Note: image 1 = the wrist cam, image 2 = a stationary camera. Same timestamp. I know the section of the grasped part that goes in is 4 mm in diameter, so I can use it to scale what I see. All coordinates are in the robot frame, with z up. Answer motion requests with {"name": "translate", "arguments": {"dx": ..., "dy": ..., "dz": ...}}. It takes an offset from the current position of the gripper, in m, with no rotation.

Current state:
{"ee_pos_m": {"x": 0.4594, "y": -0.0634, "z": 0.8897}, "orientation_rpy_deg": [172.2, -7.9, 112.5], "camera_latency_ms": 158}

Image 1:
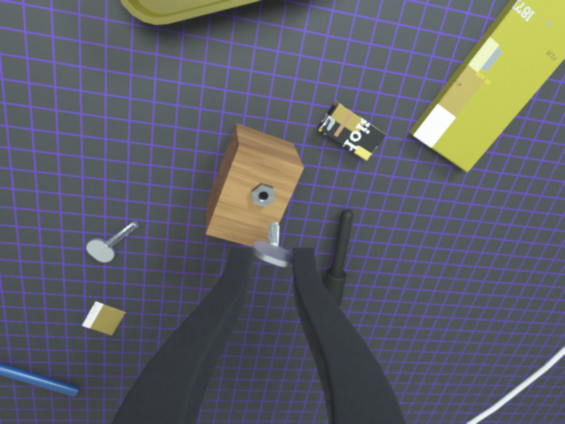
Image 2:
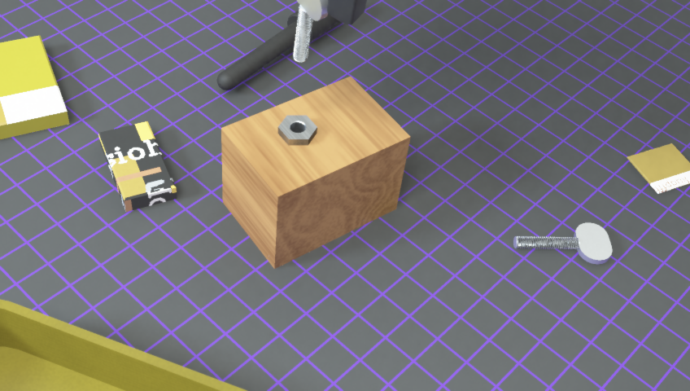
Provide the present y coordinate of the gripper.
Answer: -0.0634
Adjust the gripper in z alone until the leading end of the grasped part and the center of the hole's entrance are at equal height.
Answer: {"name": "translate", "arguments": {"dx": 0.0000, "dy": 0.0000, "dz": -0.0233}}
